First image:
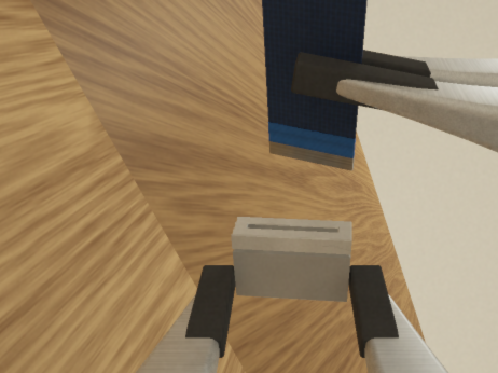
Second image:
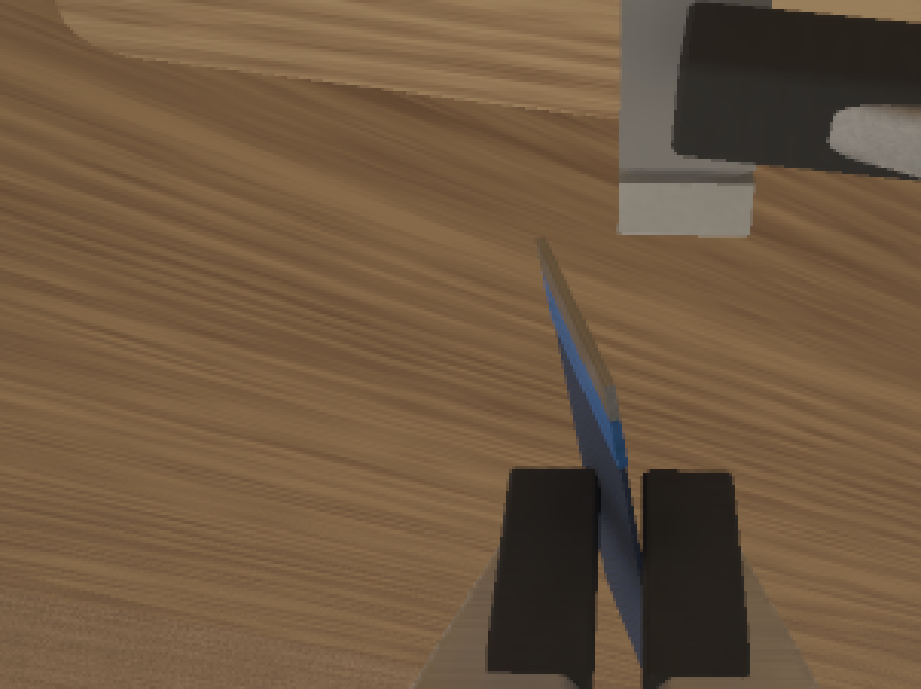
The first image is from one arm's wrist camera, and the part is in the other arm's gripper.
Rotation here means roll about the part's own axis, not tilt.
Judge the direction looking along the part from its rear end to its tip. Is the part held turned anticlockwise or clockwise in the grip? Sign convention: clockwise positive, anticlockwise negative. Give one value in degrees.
+17
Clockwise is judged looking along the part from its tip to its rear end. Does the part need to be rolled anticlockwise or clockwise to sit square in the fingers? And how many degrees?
Clockwise, 17 degrees
